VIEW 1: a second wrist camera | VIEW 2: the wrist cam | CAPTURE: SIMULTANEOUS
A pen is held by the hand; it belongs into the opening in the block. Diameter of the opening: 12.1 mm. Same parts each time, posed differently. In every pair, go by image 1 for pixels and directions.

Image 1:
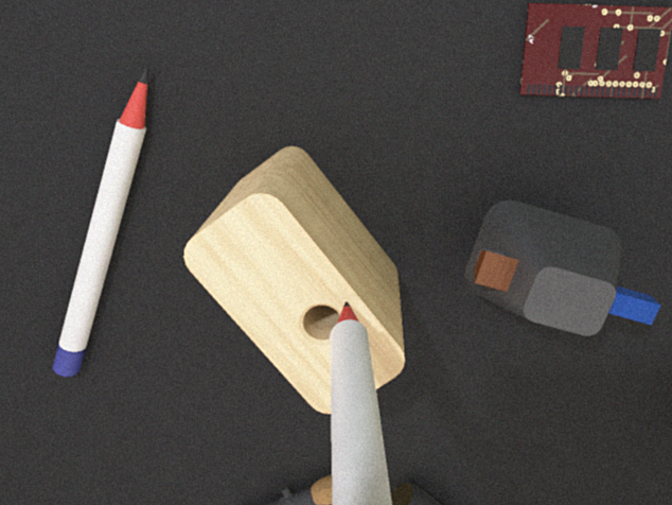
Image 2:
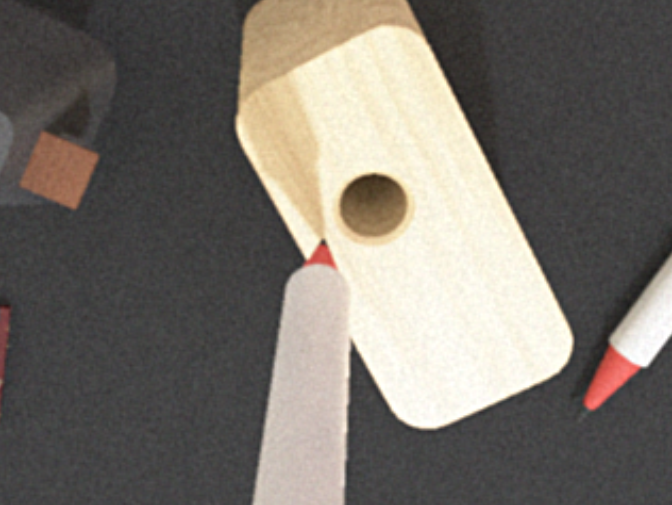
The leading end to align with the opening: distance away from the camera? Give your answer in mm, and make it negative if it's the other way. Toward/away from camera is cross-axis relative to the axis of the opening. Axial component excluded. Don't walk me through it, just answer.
8.3

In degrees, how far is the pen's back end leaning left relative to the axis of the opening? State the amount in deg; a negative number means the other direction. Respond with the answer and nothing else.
-4

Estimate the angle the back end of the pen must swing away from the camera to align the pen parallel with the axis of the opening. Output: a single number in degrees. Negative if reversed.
1

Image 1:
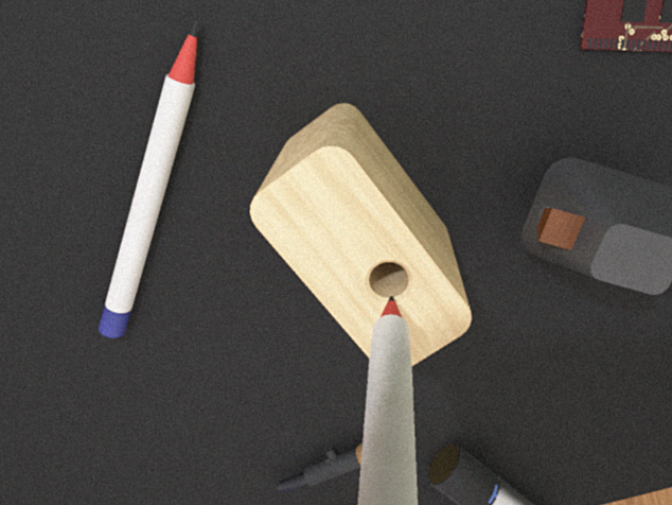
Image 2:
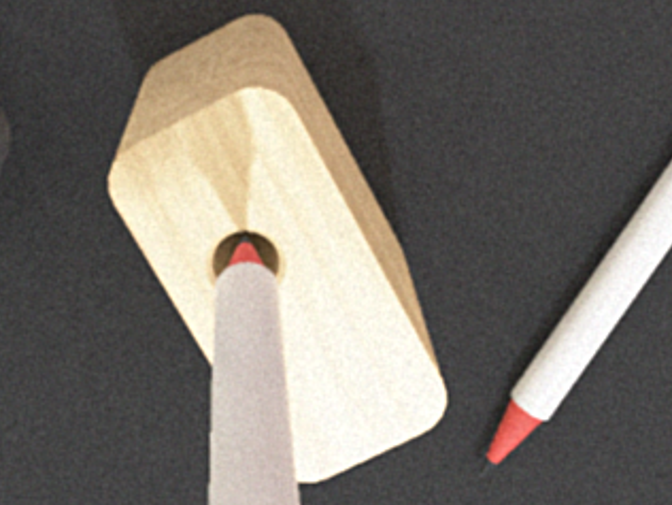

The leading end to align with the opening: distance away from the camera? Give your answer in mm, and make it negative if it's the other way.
-5.0

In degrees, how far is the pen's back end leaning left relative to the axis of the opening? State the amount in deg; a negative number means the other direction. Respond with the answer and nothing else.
2

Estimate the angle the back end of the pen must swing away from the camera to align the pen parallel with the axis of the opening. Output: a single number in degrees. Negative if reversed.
2

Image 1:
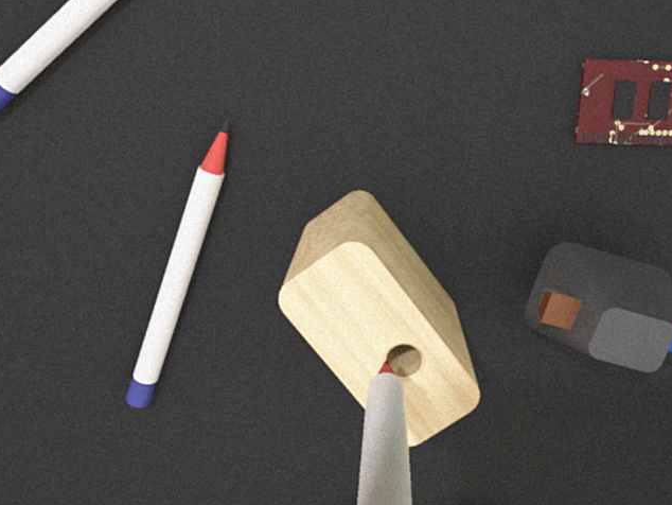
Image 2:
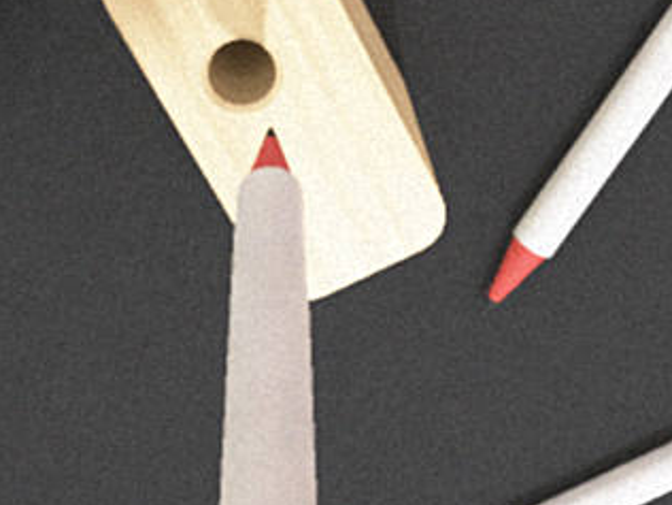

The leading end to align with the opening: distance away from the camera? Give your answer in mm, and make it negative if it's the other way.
6.0

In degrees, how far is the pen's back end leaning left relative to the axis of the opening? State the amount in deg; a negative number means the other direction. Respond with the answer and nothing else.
0

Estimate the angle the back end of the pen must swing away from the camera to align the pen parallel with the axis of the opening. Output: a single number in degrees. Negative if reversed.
8

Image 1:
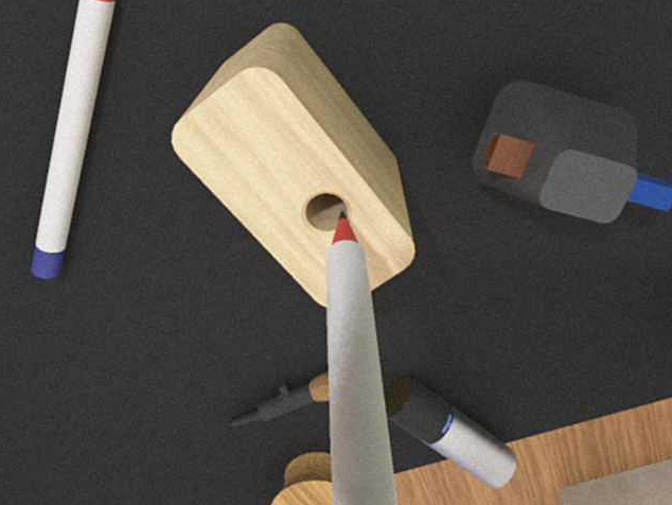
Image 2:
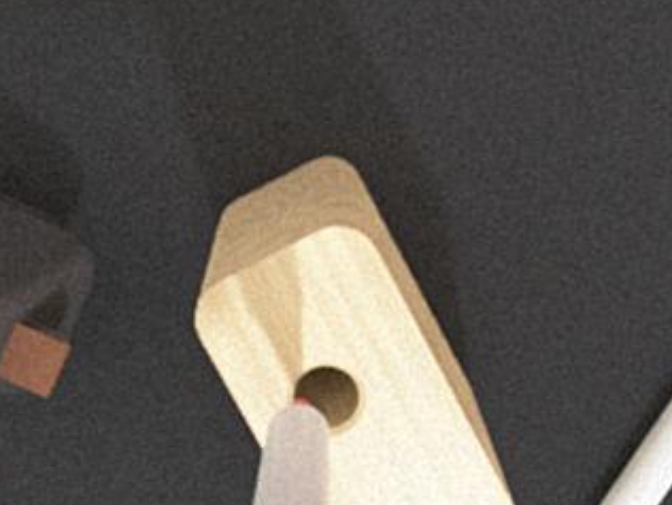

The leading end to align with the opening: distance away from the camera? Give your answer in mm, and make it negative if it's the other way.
0.8

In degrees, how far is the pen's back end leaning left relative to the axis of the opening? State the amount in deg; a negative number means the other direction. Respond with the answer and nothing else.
-3

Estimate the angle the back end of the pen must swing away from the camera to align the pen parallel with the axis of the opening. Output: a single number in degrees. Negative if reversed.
-5

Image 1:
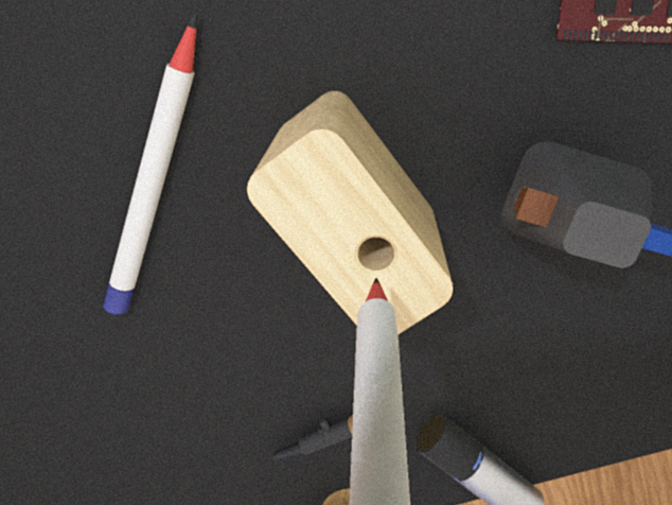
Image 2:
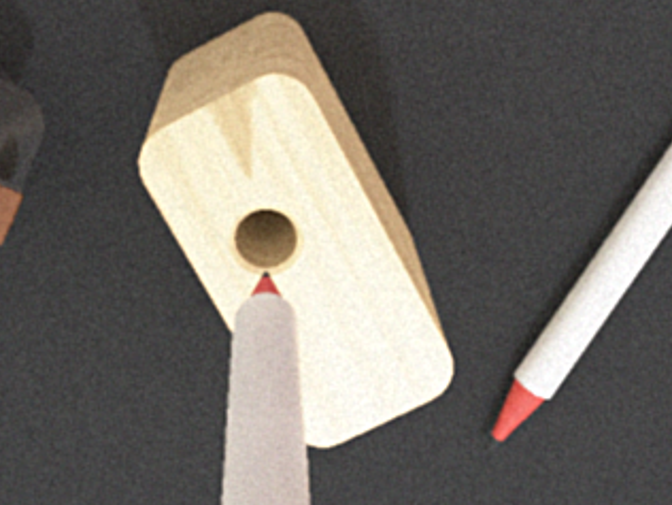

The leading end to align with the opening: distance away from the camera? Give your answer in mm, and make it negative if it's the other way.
0.0

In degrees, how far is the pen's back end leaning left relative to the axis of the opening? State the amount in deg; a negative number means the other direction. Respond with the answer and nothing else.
0

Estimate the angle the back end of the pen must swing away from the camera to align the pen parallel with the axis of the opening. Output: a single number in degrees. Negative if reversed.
0
